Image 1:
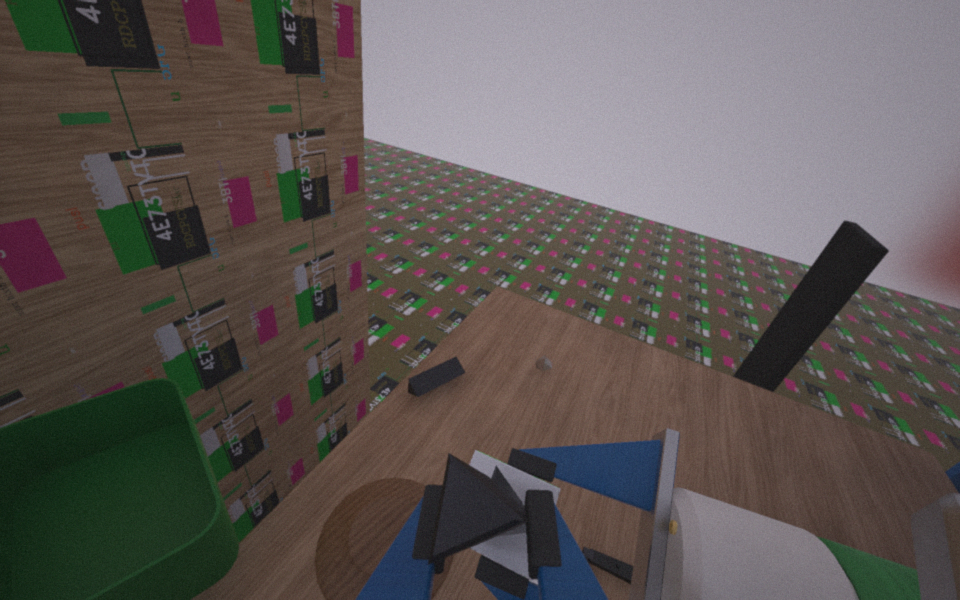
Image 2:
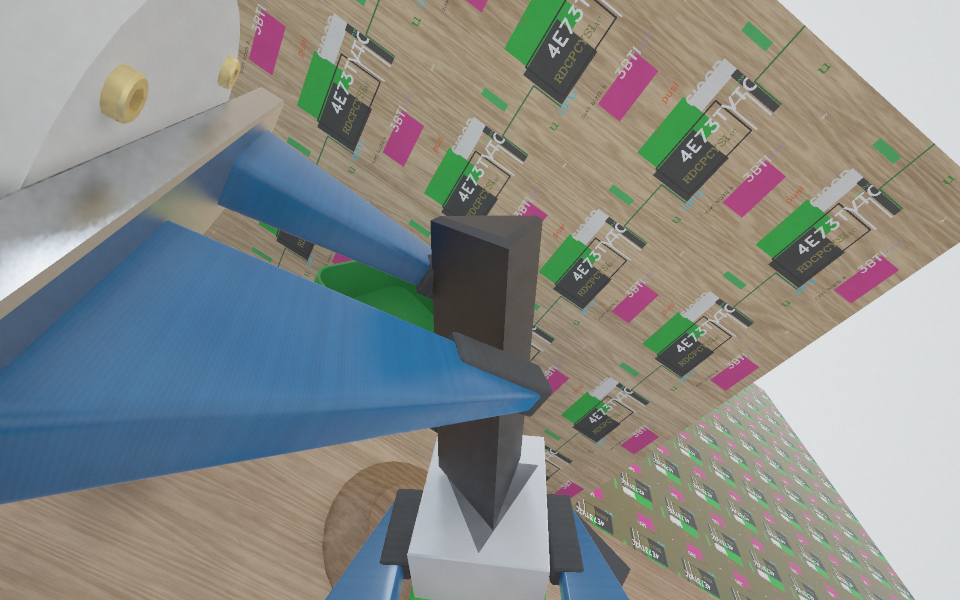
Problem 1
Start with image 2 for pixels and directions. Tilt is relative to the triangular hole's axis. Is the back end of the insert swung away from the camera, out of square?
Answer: Yes
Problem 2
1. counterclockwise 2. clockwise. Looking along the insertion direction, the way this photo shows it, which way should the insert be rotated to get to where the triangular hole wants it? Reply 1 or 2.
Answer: 2
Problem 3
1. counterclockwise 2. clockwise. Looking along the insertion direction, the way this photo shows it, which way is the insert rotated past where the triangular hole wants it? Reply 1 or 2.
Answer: 1
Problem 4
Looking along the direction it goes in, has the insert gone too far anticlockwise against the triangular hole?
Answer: Yes
